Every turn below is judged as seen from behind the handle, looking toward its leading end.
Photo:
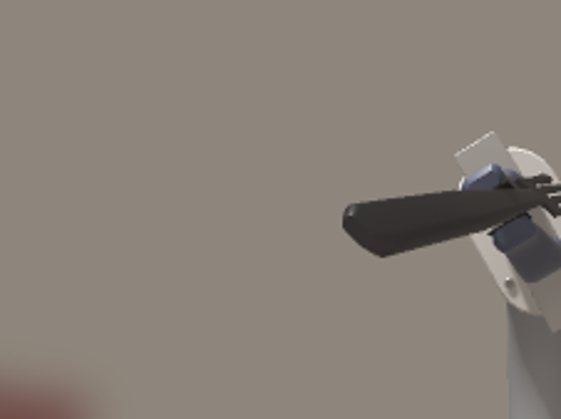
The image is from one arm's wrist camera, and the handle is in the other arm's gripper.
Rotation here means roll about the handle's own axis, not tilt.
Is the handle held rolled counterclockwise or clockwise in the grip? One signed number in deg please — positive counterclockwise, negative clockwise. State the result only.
-19
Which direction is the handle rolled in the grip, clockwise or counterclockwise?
Clockwise
